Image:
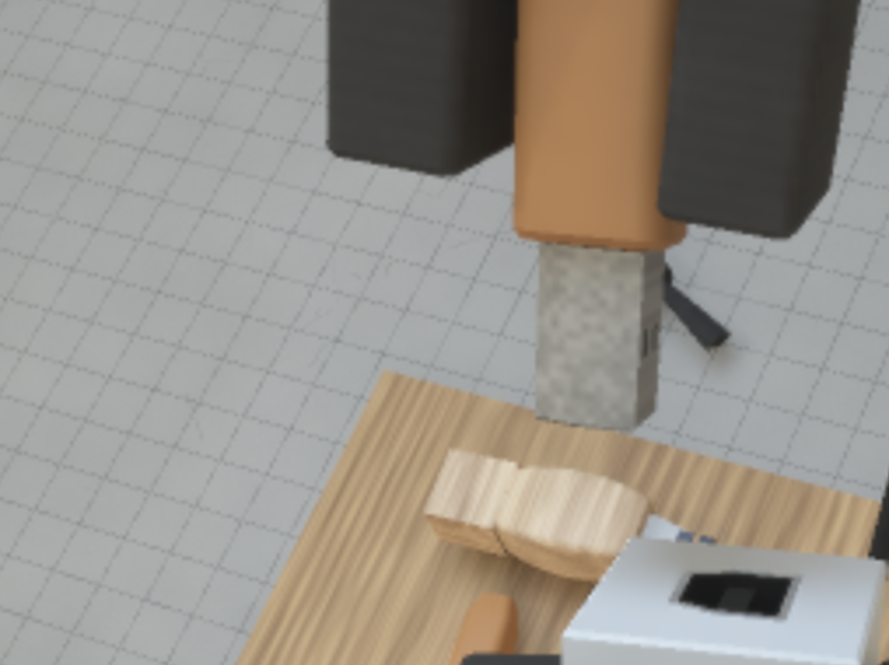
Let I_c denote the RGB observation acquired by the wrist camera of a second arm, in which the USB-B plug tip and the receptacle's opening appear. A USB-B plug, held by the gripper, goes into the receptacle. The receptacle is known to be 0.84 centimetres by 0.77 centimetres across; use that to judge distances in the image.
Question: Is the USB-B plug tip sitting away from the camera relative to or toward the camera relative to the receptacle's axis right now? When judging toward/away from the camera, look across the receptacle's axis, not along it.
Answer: toward
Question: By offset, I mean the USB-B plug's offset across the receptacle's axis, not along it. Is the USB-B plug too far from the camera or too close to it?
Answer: Too close to the camera, by 1.1 mm.
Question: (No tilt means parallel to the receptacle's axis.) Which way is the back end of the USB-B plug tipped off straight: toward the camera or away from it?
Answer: The back end is tipped away from the camera.
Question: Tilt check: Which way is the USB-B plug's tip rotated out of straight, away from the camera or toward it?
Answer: The tip is rotated 4° toward the camera.
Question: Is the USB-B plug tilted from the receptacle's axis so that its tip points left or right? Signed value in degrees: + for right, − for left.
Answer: -2
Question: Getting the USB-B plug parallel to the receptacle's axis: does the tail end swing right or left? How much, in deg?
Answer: left, 2°
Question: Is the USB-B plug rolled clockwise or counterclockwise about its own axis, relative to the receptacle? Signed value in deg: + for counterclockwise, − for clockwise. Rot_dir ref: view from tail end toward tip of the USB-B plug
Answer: 1
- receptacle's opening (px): [735, 592]
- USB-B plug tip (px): [594, 418]
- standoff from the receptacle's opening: 13.1 mm
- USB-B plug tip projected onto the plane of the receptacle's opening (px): [594, 593]
